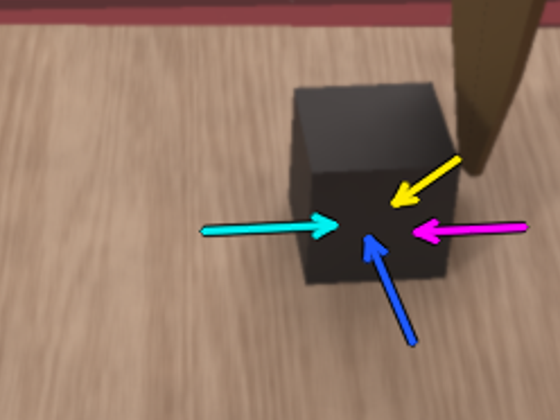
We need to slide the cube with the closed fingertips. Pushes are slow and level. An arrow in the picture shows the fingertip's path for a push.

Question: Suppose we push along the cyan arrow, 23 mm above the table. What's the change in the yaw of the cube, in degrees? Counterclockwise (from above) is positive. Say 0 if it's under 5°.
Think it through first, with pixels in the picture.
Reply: The push goes from (204, 231) to (333, 225).
In the picture, it goes mostly right.
The center of mass is at (369, 182). Projected to the push's height, it's at (368, 189).
The push's line passes below the center of mass.
Pushing right, below the center of mass, turns it counterclockwise.
Answer: 16
